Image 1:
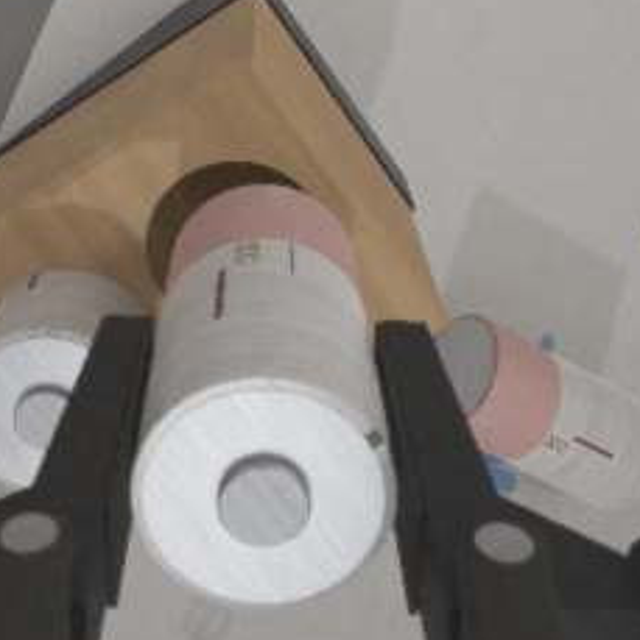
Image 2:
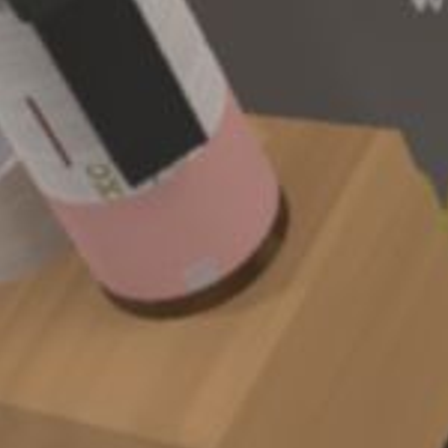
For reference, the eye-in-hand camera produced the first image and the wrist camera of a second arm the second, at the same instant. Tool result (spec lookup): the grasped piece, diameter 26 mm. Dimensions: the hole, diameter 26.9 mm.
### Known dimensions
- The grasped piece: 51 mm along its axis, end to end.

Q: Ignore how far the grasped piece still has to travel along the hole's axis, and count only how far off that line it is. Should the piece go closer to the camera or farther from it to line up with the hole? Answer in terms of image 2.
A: Farther
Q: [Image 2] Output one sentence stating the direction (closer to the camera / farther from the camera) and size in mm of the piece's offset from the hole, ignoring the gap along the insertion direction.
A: The piece is 4.0 mm closer to the camera.
